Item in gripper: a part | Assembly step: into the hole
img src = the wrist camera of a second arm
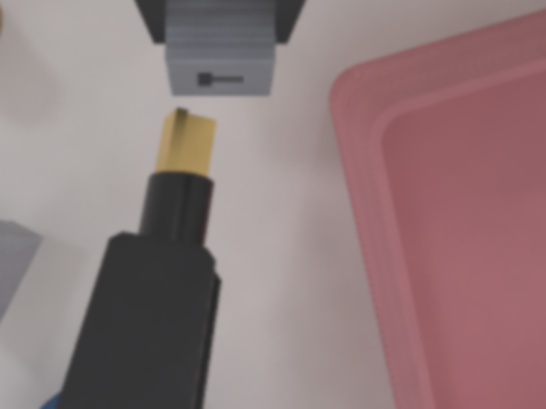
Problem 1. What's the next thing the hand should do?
Tilt the part's back end 9° right, pivoting on its tip. Roll it 19° counterclockwise, as seen from its back end. Move the part 5.4 mm right and 6.3 mm farther from the camera. Then guide it straight in.

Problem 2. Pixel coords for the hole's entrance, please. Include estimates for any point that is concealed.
x=220, y=80

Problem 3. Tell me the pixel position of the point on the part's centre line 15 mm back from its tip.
x=178, y=195

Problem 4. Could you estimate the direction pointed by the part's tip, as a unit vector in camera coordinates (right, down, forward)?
[0.15, -0.90, 0.40]

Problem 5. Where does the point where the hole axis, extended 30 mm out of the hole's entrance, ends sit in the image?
x=220, y=233

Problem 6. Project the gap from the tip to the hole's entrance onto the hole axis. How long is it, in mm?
9.5 mm

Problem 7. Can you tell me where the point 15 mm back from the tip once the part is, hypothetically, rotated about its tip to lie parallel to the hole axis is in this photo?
x=190, y=196

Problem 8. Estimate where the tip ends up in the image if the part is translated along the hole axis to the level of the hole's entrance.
x=192, y=69
